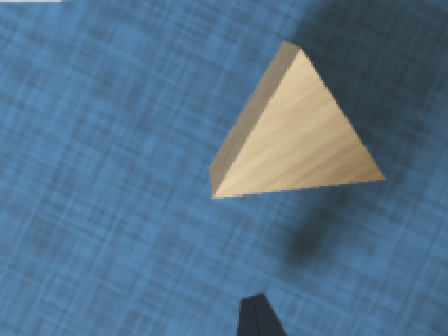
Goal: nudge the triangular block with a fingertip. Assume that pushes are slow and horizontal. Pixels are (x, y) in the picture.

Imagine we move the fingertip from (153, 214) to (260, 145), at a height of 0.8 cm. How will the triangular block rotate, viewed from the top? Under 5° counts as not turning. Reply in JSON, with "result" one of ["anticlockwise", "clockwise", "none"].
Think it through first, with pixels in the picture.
In the picture, it goes mostly right.
The center of mass is at (290, 129). Projected to the push's height, it's at (285, 123).
The push's line passes through the center of mass.
Pushing right, through the center of mass, slides it with almost no turn.
Answer: {"result": "none"}
